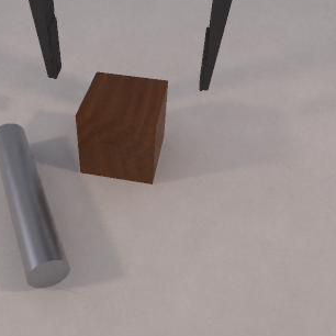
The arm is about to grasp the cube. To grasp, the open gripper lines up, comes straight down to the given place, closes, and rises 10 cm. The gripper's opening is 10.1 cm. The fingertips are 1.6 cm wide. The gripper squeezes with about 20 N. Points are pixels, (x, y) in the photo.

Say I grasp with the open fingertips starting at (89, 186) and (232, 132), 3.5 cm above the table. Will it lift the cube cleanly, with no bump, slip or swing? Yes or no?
No
